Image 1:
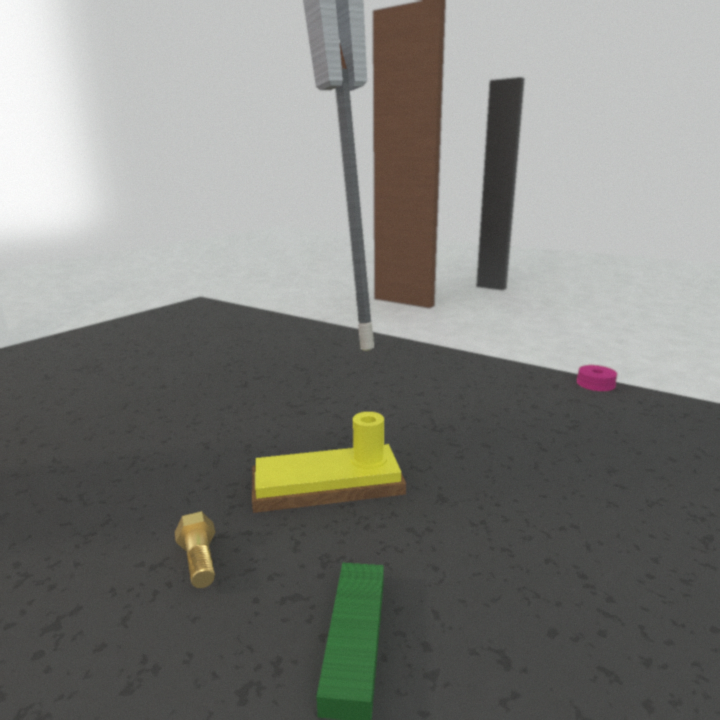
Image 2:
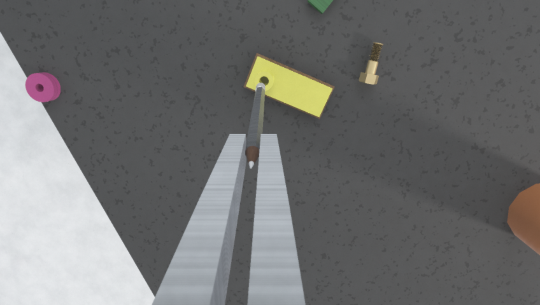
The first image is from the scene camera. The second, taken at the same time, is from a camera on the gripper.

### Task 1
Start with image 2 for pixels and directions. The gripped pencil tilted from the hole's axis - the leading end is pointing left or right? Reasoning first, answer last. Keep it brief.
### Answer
Leading end at (260, 87)
50 mm back along its center line: (258, 103)
If it were straight, that would be at (256, 95)
The difference has a component of 2.5 px right
At about 1.56 px/mm, that's 2.5 / 1.56 = 1.6 mm
Its back end leans asin(1.6 / 50) = 2° that way, so its leading end points left
=> Left
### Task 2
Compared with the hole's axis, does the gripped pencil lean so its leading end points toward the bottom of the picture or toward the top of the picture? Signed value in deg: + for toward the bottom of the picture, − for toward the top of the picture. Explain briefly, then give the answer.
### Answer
Leading end at (260, 87)
50 mm back along its center line: (258, 103)
If it were straight, that would be at (256, 95)
The difference has a component of 8.0 px toward the bottom of the picture
At about 1.57 px/mm, that's 8.0 / 1.57 = 5.1 mm
Its back end leans asin(5.1 / 50) = 6° that way, so its leading end points toward the top of the picture
=> -6
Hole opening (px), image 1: (368, 418)
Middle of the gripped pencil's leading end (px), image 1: (367, 349)
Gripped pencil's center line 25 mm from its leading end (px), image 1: (362, 302)
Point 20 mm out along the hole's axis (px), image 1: (368, 385)
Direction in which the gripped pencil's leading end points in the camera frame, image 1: [0.10, 0.95, 0.29]
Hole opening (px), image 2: (264, 81)
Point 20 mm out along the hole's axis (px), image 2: (262, 83)
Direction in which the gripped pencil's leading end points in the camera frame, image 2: [0.00, -0.39, 0.92]
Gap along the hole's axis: 40.5 mm
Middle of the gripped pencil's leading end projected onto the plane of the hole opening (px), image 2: (263, 82)
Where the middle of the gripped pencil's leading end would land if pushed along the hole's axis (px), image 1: (368, 417)
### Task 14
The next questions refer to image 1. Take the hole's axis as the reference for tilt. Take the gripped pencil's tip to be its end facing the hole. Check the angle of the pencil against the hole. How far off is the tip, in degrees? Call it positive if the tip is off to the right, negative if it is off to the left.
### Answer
+5°
